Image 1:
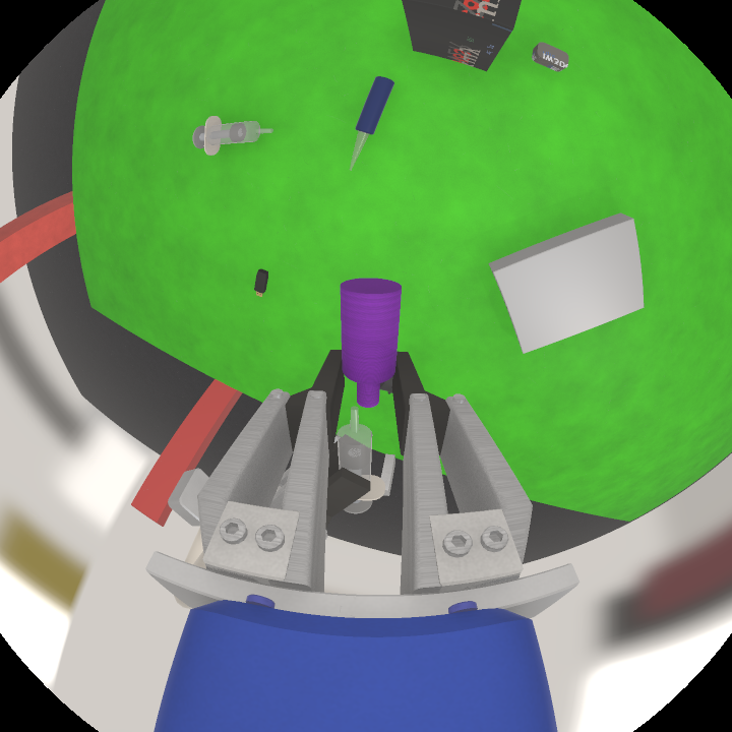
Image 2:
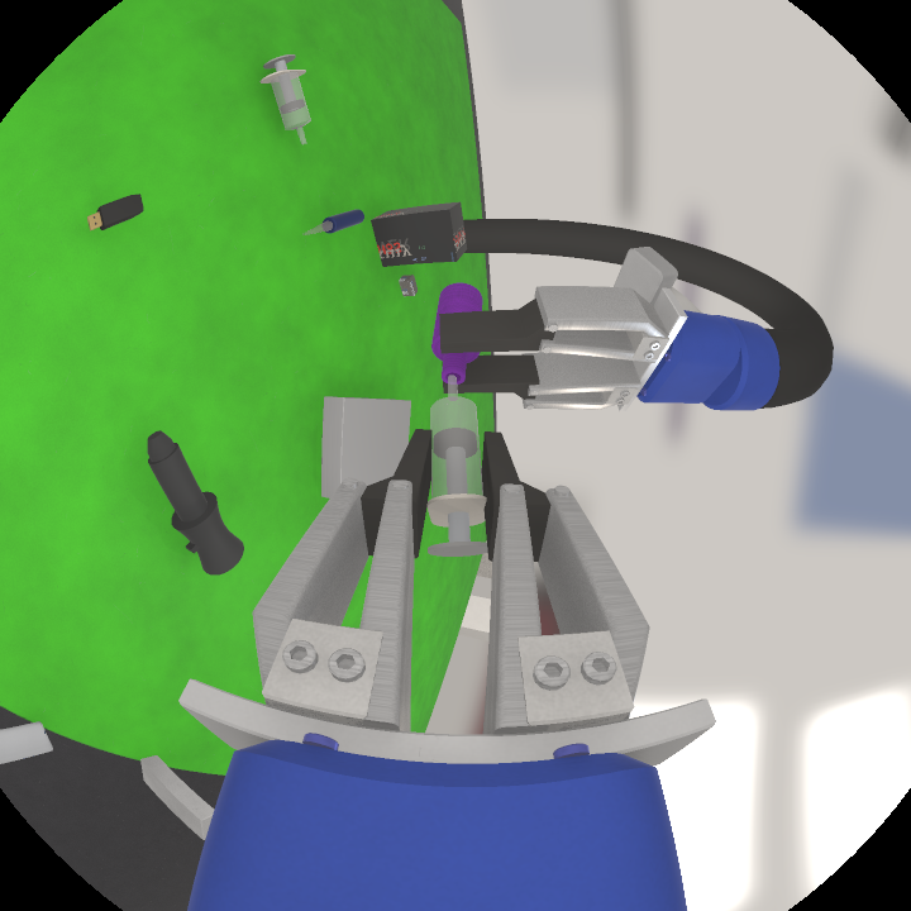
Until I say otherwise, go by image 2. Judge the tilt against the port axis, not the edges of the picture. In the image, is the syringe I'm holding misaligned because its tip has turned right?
No

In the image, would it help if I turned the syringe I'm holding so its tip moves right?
Yes

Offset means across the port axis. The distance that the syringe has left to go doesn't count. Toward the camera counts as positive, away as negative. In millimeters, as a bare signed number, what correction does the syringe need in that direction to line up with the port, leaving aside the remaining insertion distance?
-7.3

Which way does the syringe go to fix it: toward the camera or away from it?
Away from the camera, 7.3 mm.
